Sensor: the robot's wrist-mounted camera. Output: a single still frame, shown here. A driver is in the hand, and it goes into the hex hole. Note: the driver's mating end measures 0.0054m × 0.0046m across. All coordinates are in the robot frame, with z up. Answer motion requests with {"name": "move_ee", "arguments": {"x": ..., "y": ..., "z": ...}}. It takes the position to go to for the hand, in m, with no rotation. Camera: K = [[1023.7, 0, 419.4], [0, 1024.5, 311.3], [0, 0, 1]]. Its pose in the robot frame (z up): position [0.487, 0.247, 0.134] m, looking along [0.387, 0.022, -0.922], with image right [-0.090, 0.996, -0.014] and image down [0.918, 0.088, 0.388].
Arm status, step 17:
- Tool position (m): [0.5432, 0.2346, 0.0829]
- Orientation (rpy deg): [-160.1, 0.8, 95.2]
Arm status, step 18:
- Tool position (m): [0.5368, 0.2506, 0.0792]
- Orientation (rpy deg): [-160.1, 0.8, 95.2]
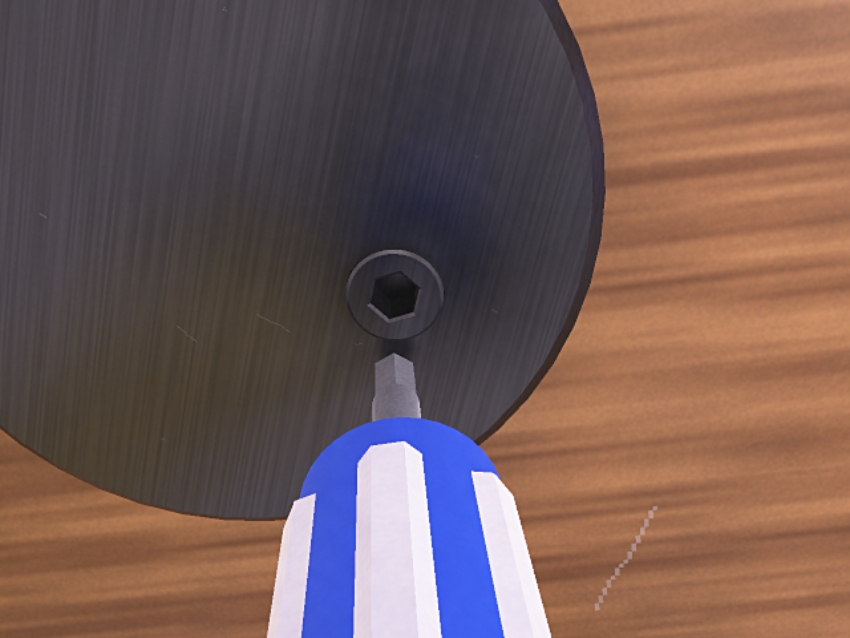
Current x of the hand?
0.5368 m
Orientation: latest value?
[-160.1, 0.8, 95.2]
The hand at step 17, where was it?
[0.5432, 0.2346, 0.0829]
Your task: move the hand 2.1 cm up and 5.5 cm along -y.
{"name": "move_ee", "arguments": {"x": 0.5368, "y": 0.1956, "z": 0.1002}}
